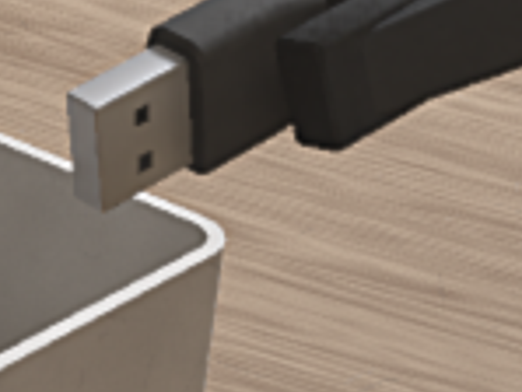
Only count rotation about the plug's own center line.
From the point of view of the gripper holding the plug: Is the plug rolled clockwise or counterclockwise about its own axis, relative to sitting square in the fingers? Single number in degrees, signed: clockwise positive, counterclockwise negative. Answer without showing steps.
-15
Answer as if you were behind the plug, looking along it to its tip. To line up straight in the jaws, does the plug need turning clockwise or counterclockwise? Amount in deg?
clockwise, 15°
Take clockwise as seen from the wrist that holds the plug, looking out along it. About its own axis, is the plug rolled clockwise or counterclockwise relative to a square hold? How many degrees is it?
counterclockwise, 15°
